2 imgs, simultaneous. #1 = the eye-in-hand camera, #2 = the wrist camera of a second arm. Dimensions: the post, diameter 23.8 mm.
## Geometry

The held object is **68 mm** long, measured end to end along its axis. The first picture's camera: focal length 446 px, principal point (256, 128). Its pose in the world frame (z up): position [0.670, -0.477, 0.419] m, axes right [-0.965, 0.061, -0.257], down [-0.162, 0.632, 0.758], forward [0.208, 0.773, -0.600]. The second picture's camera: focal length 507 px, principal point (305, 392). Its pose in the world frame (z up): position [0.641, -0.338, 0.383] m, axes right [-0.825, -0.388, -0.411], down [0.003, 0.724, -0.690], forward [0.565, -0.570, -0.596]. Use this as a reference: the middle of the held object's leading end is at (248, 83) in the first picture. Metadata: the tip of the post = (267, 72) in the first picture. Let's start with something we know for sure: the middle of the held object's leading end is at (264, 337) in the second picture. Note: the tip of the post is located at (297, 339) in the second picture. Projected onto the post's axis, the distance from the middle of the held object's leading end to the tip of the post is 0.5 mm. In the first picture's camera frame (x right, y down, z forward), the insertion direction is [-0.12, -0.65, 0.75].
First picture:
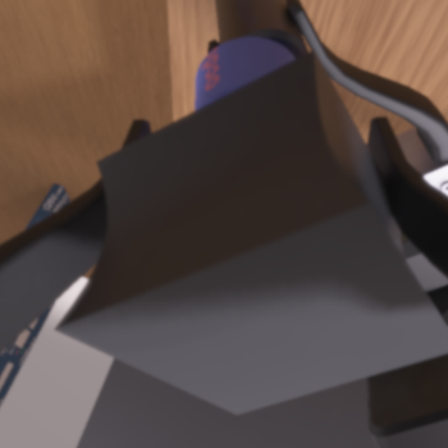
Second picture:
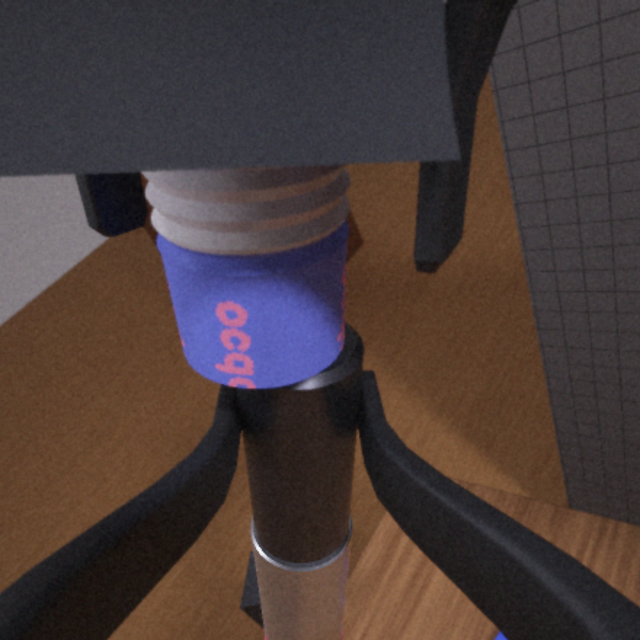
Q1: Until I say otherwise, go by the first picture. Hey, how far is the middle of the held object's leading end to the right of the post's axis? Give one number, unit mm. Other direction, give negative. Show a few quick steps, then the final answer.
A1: Leading end at (248, 83), post at (267, 72)
Gap along the axis ≈ 0.5 mm
Pushed straight on, it lands at (248, 82)
Its miss has a component of 20.9 px to the left
Scale that way ≈ 3.77 px/mm
Offset = 20.9 / 3.77 = 5.5 mm
Answer: -5.5

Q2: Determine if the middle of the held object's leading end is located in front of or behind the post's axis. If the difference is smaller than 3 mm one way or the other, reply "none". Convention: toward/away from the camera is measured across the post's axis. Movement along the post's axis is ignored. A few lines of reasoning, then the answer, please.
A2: The first picture: leading end at (248, 83), post at (267, 72)
The second picture: leading end at (264, 337), post at (297, 339)
Let g be the gap along the axis, d the offset away from the first picture's camera, and s the offset to the right in the first picture
s ≈ -5.5 mm
In the first picture it looks 1.8 mm out along the axis: 0.57 g + 0.82 d + 0.03 s = 1.8
In the second picture it looks 0.3 mm out along the axis: 0.81 g - 0.55 d - 0.19 s = 0.3
Solving: g = 0.5 mm, d = 2.1 mm
Answer: none

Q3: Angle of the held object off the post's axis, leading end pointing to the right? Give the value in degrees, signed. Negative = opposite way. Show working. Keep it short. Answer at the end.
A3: Leading end at (248, 83)
50 mm back along its center line: (270, 243)
If it were straight, that would be at (276, 242)
The difference has a component of 6.6 px to the left
At about 5.49 px/mm, that's 6.6 / 5.49 = 1.2 mm
Its tail end leans asin(1.2 / 50) = 1° that way, so its leading end points to the right
Answer: 1
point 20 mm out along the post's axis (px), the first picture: (279, 120)
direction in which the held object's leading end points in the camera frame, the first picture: [-0.09, -0.65, 0.75]
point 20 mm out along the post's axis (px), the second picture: (295, 231)
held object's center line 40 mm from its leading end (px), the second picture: (238, 74)
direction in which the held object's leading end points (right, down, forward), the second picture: [0.03, 0.75, 0.66]
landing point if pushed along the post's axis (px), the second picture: (264, 340)

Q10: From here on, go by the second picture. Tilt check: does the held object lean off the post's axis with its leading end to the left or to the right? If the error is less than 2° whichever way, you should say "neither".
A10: neither
